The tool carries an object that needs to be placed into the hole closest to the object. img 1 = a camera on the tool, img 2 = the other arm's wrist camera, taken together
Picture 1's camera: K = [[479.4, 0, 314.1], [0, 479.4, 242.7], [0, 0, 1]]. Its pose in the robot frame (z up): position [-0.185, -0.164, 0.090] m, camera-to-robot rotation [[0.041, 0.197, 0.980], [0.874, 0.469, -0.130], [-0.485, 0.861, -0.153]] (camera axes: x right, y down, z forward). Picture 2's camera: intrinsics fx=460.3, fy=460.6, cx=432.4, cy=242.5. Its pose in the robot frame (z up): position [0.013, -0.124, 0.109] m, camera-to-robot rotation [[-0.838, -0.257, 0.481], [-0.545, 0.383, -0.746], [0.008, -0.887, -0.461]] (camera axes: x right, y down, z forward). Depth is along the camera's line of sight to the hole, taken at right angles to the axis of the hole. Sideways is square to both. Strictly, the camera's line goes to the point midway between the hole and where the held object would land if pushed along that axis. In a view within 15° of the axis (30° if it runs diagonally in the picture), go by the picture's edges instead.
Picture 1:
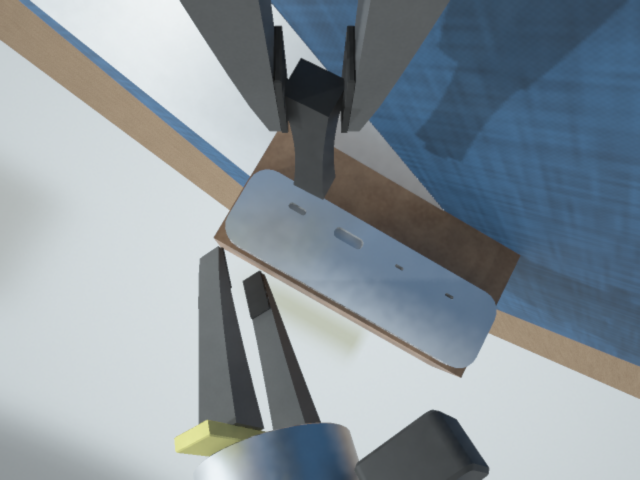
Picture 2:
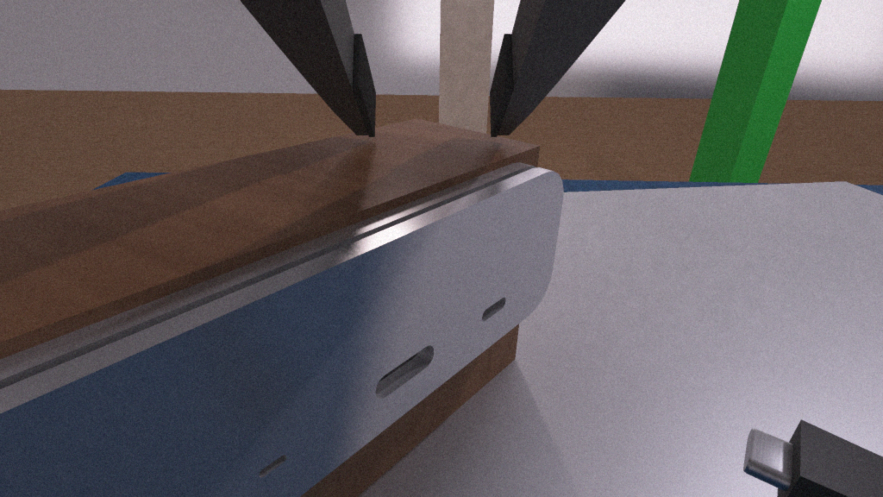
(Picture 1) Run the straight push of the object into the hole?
Not yet. Swing the object's tail end 7° right and 4° down in the image, pivoting on its leading end. Move the object 2.3 mm left and 0.9 mm up in the image. Then push it straight in.
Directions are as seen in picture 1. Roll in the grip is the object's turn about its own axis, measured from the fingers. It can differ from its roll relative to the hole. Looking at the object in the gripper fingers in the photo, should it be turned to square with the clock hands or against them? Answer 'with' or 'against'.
against
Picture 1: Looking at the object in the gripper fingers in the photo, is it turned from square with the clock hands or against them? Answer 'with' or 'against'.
with
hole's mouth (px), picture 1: (297, 208)
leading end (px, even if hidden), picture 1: (314, 185)
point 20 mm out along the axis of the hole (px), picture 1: (300, 201)
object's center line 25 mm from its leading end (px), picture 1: (314, 164)
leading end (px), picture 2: (747, 449)
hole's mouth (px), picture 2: (494, 309)
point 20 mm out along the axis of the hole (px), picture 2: (566, 345)
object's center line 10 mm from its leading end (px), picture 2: (819, 480)
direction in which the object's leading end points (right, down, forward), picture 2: [-0.81, -0.28, 0.51]
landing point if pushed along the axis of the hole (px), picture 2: (488, 314)
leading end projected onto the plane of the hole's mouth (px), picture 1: (301, 210)
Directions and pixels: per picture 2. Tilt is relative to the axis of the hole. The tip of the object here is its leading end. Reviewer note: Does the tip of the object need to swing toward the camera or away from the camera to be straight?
The tip needs to swing 6° away from the camera.
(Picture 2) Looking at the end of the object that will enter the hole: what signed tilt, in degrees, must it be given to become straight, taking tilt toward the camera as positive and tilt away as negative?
-6°
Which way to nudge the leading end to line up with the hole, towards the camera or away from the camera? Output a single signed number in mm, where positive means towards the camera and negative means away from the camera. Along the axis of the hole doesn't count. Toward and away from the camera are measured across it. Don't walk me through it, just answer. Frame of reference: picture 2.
-1.6
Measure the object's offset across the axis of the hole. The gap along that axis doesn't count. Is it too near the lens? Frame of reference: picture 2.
Yes
